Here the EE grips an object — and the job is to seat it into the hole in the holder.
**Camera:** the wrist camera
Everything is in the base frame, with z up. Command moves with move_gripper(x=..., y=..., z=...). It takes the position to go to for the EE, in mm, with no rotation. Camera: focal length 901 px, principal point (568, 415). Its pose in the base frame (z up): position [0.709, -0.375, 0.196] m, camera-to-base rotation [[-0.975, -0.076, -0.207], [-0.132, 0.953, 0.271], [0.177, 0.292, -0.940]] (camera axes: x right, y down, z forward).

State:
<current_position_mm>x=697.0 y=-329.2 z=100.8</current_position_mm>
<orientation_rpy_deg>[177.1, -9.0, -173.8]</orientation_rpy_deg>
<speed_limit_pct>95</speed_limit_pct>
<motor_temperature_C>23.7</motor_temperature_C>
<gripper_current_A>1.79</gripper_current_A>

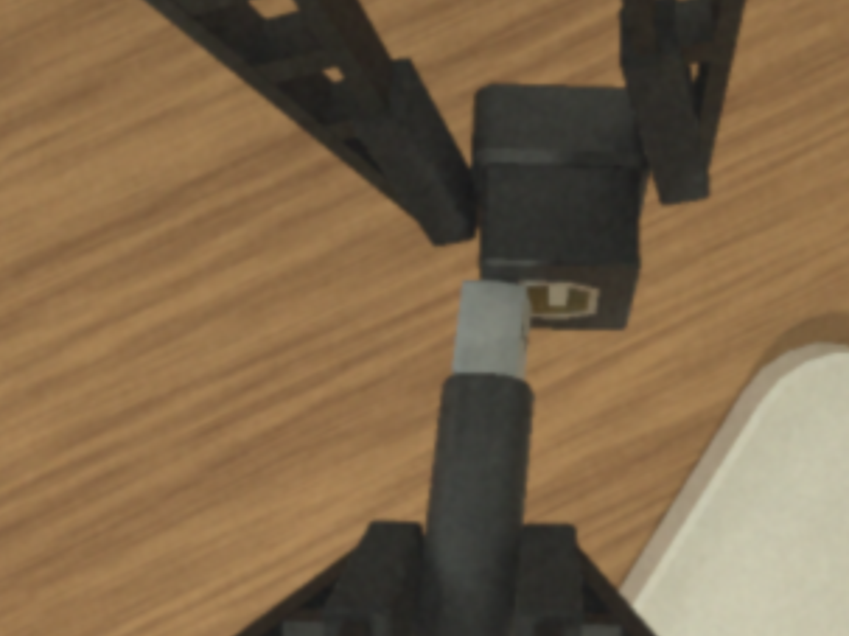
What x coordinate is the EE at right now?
697.0

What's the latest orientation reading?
[177.1, -9.0, -173.8]

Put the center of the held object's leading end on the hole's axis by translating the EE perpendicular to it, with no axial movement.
move_gripper(x=689.4, y=-328.8, z=100.2)

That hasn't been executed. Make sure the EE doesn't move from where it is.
move_gripper(x=697.0, y=-329.2, z=100.8)
